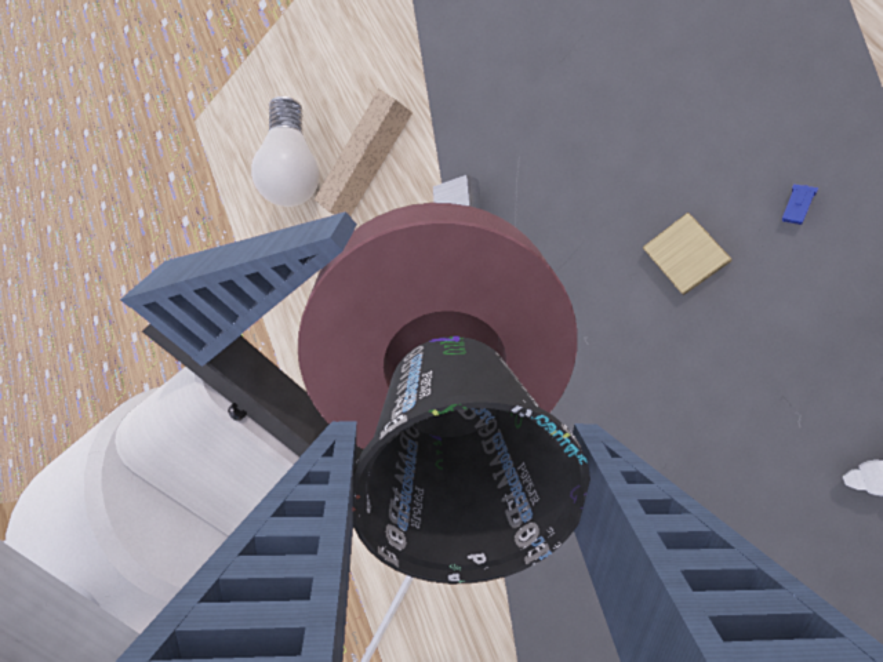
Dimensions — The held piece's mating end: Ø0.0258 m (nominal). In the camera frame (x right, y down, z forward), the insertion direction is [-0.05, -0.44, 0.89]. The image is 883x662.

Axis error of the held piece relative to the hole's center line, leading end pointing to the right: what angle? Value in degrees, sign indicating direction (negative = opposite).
-1
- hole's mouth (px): [445, 366]
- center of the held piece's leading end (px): [450, 389]
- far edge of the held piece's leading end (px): [457, 437]
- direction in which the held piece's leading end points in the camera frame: [-0.07, -0.44, 0.89]
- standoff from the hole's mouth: 1.1 cm
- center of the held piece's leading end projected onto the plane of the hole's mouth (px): [447, 364]
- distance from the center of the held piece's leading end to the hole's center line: 0.1 cm
